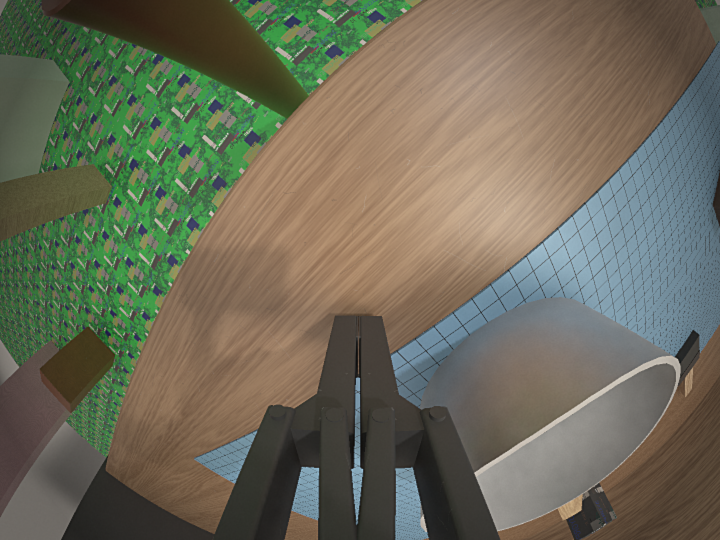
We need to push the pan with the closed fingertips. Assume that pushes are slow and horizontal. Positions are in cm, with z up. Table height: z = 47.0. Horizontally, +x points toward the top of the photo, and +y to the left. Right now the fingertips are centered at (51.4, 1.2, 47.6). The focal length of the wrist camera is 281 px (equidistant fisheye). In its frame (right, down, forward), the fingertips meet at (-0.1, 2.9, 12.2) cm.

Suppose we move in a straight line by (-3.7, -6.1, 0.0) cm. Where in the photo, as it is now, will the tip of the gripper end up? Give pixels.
(471, 387)

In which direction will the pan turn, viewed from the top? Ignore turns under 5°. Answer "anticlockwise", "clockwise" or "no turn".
no turn

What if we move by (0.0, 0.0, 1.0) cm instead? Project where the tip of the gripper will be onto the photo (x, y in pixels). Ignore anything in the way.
(358, 350)

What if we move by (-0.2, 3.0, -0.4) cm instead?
(294, 332)

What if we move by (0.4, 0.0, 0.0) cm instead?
(358, 328)

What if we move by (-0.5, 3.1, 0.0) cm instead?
(290, 343)
